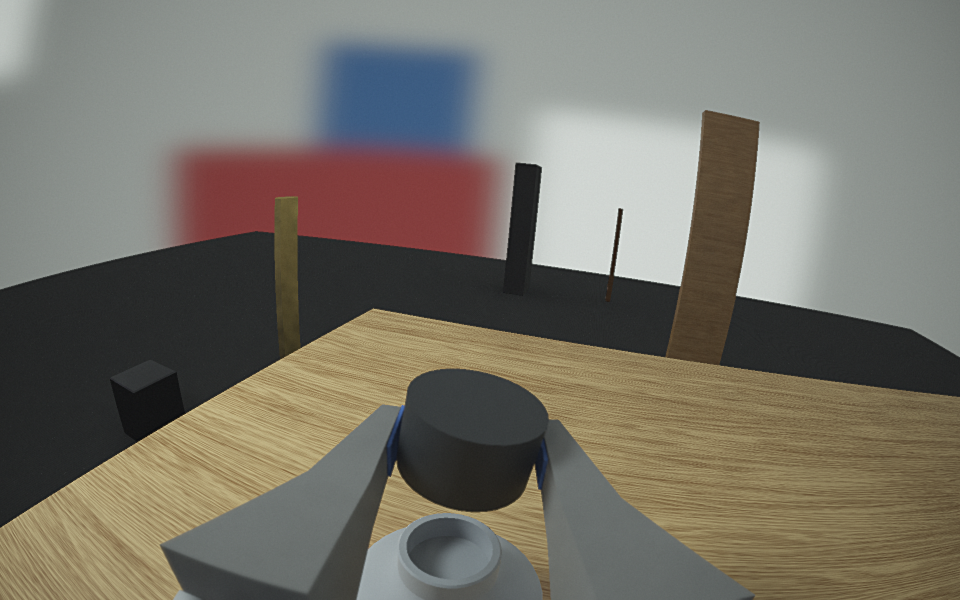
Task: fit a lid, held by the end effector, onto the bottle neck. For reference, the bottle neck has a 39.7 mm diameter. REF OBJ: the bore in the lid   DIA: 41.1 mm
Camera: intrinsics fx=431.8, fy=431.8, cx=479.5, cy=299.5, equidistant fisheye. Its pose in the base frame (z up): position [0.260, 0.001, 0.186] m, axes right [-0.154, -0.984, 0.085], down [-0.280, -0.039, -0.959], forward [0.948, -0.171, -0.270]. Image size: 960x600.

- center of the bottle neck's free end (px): [449, 546]
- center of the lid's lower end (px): [462, 466]
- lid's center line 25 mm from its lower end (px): [477, 405]
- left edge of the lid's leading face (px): [397, 453]
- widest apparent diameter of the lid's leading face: 133 px
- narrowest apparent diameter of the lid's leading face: 80 px
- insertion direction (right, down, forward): [-0.09, 0.96, 0.27]
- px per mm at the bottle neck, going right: 2.7
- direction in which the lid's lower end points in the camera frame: [-0.21, 0.94, 0.27]
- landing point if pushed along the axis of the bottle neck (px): [456, 536]
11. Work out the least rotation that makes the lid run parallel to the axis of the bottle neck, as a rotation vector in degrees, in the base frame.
[-7, 1, 0]
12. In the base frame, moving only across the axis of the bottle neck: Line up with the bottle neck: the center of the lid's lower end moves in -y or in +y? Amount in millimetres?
+y, 3.2 mm
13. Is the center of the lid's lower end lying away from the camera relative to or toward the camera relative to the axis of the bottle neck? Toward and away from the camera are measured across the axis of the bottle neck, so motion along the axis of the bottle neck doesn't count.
away
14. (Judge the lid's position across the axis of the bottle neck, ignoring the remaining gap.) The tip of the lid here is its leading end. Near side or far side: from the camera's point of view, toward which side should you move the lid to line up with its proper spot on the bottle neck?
Near side
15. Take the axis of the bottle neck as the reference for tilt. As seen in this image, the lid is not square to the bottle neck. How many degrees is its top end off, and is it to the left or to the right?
7 degrees, to the right
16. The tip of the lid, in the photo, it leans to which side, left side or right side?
left
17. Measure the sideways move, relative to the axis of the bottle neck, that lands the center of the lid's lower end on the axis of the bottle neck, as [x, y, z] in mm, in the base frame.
[-5.3, 3.2, 0.0]
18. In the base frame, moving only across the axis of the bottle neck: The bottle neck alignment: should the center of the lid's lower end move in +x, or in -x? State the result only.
-x
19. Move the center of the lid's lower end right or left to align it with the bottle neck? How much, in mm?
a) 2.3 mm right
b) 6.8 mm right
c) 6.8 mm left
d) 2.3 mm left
d
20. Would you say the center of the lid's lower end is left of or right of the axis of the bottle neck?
right
